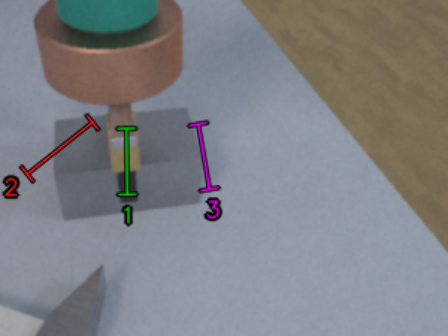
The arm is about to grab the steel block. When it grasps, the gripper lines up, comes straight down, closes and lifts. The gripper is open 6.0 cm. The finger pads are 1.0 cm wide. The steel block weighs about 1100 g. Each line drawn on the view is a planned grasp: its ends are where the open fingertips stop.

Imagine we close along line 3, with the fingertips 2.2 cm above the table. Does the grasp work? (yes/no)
no
